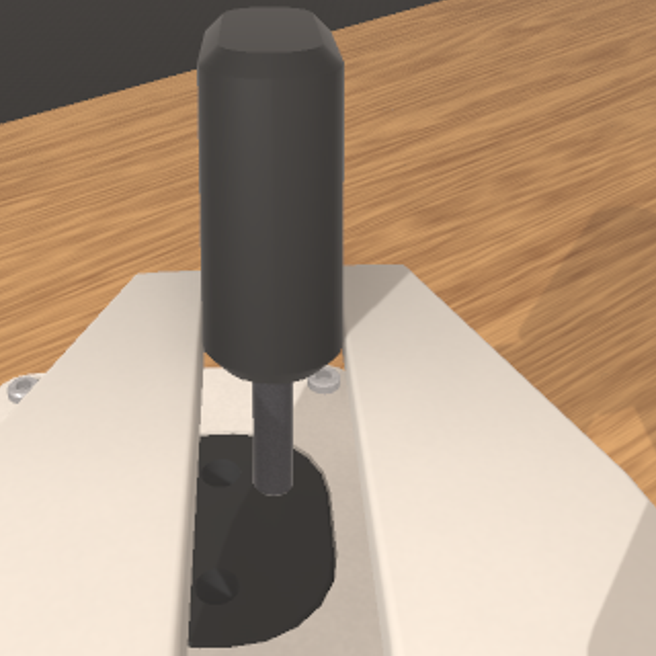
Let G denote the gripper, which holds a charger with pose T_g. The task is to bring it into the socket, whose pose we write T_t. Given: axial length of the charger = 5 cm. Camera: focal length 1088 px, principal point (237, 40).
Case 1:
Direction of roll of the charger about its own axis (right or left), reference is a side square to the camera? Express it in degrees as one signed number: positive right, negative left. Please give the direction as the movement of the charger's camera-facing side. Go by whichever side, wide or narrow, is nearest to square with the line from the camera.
+1

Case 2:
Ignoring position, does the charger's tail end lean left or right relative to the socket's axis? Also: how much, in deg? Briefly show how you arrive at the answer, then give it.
Lower end at (271, 440)
30 mm back along its center line: (270, 197)
If it were straight, that would be at (262, 213)
The difference has a component of 9.8 px right
At about 8.99 px/mm, that's 9.8 / 8.99 = 1.1 mm
Its tail end leans asin(1.1 / 30) = 2° that way, so its lower end points left
=> right, 2°

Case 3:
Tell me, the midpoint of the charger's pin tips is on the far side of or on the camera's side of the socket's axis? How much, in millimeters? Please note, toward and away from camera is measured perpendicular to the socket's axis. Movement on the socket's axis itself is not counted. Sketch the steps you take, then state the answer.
Lower end at (271, 440), socket at (219, 526)
Gap along the axis ≈ 15.4 mm
Pushed straight in, it lands at (276, 543)
Its miss has a component of 21.1 px towards the camera
Scale that way ≈ 6.08 px/mm
Offset = 21.1 / 6.08 = 3.5 mm
=> camera's side, 3.5 mm

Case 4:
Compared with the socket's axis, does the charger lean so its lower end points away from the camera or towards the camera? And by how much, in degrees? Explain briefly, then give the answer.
Lower end at (271, 440)
30 mm back along its center line: (270, 197)
If it were straight, that would be at (262, 213)
The difference has a component of 19.3 px away from the camera
At about 4.24 px/mm, that's 19.3 / 4.24 = 4.6 mm
Its tail end leans asin(4.6 / 30) = 9° that way, so its lower end points towards the camera
=> towards, 9°

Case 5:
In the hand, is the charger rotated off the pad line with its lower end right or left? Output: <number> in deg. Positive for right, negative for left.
-2

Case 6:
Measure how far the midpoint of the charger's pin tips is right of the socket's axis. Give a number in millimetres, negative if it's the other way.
+7.0

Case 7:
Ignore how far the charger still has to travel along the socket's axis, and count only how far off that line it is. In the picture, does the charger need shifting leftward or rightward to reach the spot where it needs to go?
It needs shifting leftward.

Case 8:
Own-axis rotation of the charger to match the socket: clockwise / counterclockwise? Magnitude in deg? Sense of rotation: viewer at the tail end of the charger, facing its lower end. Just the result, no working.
0°
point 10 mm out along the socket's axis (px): (215, 460)
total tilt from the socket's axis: 9°
